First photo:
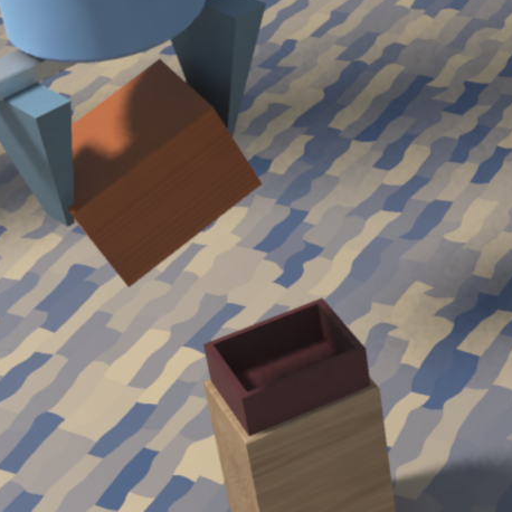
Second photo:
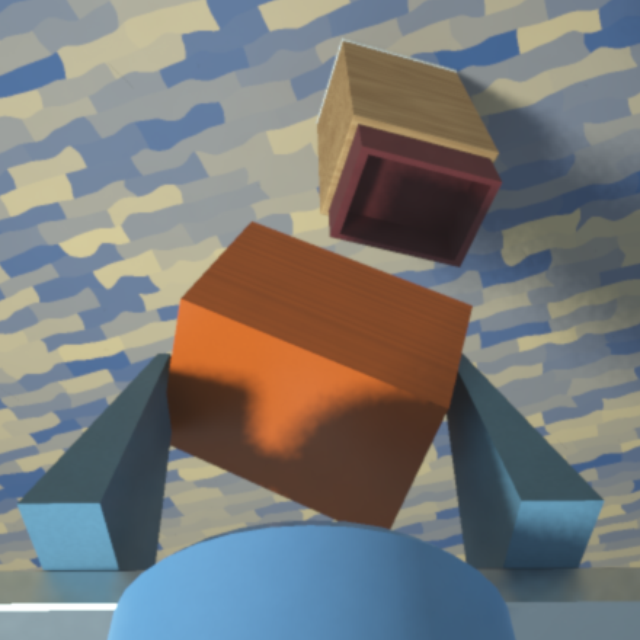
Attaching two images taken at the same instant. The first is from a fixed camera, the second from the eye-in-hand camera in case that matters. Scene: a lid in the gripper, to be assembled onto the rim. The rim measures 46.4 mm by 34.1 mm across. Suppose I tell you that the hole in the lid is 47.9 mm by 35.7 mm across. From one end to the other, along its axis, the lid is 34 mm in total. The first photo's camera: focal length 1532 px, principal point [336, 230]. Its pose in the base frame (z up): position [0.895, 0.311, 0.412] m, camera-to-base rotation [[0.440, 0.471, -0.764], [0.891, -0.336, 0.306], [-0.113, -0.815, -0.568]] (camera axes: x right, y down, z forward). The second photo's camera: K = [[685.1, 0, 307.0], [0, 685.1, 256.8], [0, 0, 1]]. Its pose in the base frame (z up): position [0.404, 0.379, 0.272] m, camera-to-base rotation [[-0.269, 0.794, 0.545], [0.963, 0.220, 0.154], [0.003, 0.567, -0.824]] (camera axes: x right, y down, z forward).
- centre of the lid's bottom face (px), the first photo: [170, 207]
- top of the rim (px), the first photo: [283, 346]
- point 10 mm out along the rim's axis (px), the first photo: [279, 323]
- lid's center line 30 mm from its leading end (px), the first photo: [123, 142]
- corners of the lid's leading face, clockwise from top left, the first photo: [82, 230], [208, 133], [262, 184], [129, 288]
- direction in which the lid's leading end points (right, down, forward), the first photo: [0.40, 0.65, 0.65]
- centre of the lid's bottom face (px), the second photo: [337, 329]
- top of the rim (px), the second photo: [413, 210]
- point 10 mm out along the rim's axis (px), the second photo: [417, 226]
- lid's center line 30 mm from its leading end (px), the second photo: [294, 413]
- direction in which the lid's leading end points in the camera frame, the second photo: [0.32, -0.47, 0.82]
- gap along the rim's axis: 68.8 mm
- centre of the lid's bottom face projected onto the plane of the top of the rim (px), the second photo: [329, 186]
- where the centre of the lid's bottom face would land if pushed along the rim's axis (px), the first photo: [205, 375]

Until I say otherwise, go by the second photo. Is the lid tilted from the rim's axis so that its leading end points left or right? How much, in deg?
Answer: right, 18 degrees

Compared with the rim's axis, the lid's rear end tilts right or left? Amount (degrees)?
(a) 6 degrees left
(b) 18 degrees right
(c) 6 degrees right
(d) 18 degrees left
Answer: d

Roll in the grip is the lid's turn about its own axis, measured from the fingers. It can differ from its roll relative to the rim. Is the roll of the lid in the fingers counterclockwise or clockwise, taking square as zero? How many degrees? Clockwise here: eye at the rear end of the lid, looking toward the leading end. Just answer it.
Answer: clockwise, 14 degrees

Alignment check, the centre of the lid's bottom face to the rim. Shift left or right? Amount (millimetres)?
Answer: right, 25.2 mm

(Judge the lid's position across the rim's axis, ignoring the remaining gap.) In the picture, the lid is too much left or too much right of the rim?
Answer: Too much left

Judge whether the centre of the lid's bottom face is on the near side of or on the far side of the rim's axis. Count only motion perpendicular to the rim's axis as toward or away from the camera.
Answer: near side

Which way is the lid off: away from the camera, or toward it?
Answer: toward

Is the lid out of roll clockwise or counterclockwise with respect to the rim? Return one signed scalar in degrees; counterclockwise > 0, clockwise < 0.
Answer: +3

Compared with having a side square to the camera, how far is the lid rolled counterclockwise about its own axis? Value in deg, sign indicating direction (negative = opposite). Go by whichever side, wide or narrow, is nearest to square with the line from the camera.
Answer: +7

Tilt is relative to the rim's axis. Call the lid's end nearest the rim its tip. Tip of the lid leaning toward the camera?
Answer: No

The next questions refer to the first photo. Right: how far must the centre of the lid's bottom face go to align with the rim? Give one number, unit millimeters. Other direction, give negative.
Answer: +27.8
